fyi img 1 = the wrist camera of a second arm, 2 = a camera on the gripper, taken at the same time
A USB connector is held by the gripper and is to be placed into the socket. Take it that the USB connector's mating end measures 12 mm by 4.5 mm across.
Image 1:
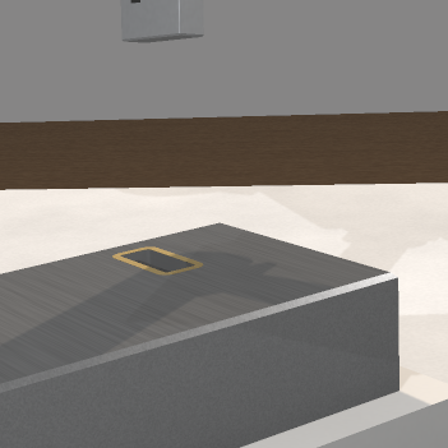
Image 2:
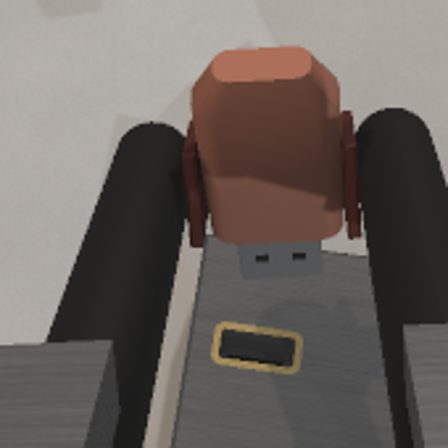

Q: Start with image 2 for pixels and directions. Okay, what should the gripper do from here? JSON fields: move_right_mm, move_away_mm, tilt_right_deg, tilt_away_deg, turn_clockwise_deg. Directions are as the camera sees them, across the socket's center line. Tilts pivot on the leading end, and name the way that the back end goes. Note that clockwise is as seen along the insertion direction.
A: {"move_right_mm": -2.2, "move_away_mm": -2.3, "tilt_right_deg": 7, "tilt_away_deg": -8, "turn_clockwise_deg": 9}
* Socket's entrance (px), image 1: (157, 260)
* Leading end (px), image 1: (162, 39)
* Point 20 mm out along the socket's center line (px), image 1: (145, 120)
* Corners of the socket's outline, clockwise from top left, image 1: (119, 256), (148, 248), (196, 265), (166, 273)
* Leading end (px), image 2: (282, 265)
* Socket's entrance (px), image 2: (257, 348)
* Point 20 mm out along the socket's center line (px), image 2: (262, 304)
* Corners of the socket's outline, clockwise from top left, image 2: (222, 328), (296, 338), (292, 368), (217, 357)
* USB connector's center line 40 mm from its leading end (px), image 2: (264, 96)
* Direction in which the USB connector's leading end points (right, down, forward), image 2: [0.09, 0.65, 0.75]
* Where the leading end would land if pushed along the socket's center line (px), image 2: (271, 336)
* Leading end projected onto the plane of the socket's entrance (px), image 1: (178, 260)
